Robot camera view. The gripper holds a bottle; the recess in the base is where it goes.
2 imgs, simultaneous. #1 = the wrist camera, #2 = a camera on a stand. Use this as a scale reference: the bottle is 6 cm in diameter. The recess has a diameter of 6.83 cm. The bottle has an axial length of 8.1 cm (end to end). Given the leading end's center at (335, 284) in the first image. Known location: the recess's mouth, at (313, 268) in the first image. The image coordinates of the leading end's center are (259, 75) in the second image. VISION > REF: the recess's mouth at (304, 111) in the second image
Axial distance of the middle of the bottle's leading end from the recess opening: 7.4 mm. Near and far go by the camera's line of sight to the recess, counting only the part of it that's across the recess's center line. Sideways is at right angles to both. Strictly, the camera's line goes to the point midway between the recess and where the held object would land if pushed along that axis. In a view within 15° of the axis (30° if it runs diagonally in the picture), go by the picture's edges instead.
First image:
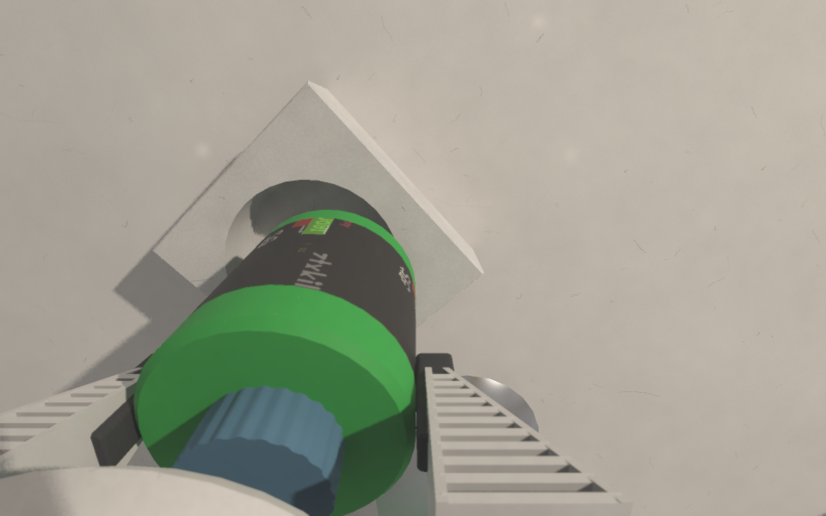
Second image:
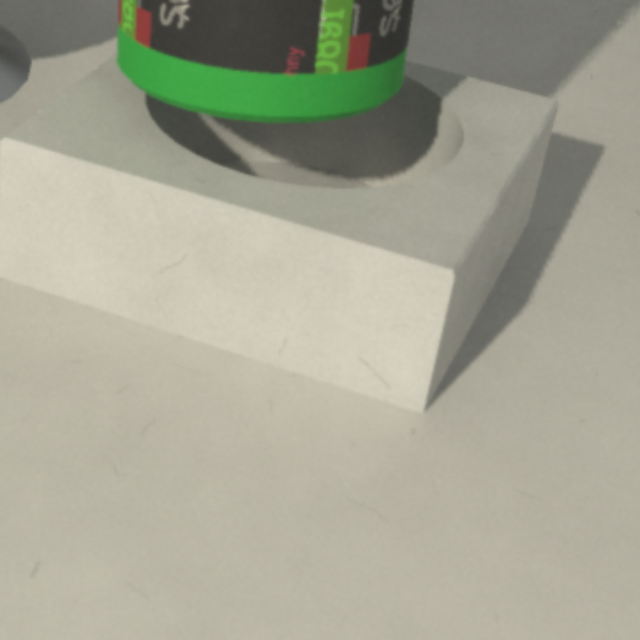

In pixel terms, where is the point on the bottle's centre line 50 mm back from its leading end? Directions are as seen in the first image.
(299, 377)
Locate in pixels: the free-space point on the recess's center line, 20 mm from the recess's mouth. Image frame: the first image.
(298, 288)
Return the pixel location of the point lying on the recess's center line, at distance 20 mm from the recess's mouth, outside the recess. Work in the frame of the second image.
(318, 21)
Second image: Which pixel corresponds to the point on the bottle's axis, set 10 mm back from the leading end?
(263, 28)
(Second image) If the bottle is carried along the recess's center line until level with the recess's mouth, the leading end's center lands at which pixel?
(254, 107)
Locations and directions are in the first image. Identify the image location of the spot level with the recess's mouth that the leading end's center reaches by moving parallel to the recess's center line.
(339, 277)
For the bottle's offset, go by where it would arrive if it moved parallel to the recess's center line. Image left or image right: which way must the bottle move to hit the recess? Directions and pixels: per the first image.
Image left
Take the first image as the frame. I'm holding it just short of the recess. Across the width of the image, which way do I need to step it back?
To the left.
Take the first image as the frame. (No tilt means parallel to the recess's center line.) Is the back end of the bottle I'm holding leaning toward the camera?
No.
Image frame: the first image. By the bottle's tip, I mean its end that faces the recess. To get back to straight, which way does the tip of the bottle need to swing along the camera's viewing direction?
Away from the camera
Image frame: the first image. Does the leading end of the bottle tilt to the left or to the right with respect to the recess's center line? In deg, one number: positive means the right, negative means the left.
-3
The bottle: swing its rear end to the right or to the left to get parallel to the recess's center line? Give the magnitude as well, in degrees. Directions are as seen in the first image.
left, 3°
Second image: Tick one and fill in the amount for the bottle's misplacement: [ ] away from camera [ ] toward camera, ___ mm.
Toward camera, 1.5 mm
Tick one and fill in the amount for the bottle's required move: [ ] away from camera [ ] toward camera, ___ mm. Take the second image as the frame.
Away from camera, 1.5 mm
